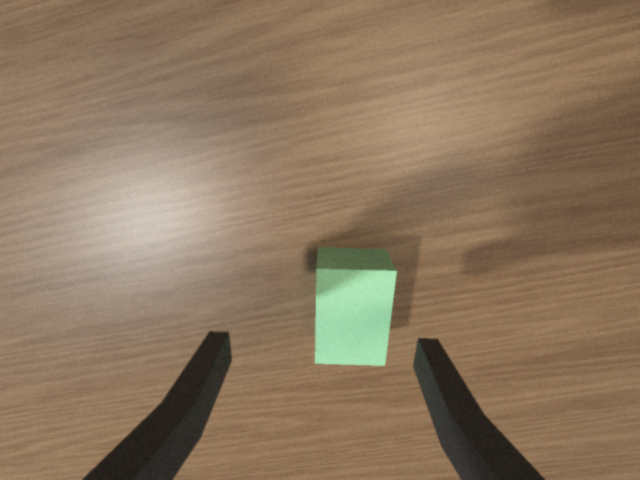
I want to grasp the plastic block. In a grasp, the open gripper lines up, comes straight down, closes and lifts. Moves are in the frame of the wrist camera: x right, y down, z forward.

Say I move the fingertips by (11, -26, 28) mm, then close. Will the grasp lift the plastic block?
Yes
